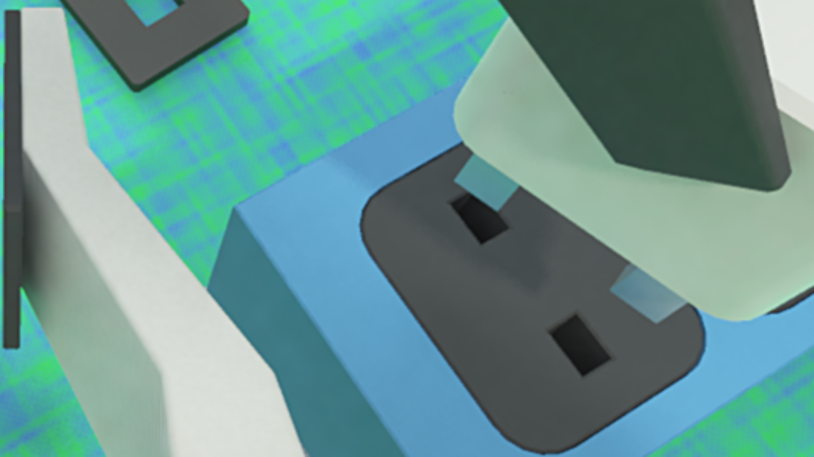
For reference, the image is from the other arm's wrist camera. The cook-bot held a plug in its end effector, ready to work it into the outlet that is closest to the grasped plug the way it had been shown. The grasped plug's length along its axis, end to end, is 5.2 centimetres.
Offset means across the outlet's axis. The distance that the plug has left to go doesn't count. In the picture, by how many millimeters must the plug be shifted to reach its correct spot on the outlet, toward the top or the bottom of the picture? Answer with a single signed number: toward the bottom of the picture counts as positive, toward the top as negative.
-3 mm
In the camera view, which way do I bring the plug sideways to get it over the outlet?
To the right
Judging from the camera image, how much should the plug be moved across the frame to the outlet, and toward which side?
4 mm toward the right
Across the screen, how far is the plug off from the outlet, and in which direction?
4 mm to the left
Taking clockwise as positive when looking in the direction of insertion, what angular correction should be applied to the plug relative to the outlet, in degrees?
19°
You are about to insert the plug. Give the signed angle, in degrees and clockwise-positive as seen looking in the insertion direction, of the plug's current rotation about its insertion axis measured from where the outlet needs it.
-19°
